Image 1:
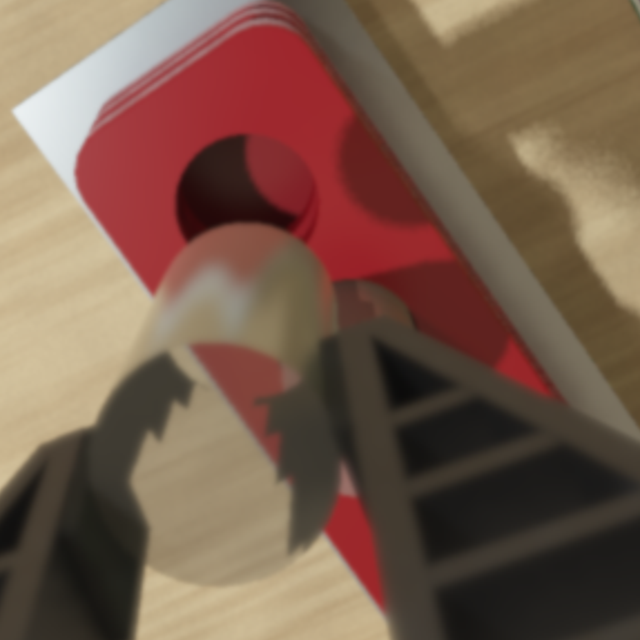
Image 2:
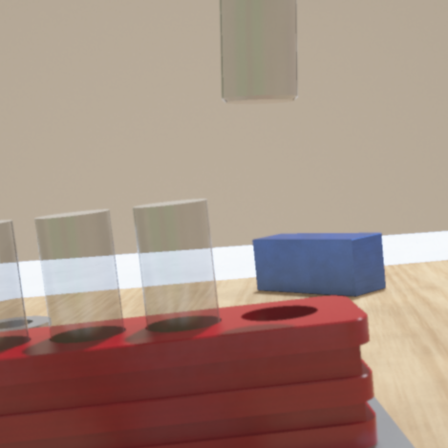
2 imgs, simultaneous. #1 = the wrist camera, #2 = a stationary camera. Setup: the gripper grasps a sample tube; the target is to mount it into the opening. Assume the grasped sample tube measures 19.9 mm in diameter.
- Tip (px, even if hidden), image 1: (247, 309)
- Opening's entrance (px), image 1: (246, 204)
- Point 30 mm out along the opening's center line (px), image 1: (247, 255)
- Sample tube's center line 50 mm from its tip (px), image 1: (221, 433)
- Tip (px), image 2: (259, 101)
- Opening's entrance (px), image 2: (279, 313)
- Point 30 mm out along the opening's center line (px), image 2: (268, 202)
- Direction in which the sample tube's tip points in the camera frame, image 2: [0.03, 0.99, 0.15]
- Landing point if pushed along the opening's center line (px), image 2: (280, 313)
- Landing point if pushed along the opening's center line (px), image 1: (246, 202)
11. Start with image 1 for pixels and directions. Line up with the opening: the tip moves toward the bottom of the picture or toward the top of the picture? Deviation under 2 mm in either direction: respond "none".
none
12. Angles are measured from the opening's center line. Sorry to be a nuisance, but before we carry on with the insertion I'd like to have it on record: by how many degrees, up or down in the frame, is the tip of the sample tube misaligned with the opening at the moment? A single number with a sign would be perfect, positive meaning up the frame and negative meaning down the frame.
-4°
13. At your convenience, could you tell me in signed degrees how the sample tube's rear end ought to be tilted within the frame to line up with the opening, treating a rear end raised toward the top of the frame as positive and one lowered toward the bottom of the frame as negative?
-4°
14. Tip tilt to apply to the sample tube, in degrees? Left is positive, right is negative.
+3°
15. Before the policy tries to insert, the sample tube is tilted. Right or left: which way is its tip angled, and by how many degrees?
Right, 3 degrees
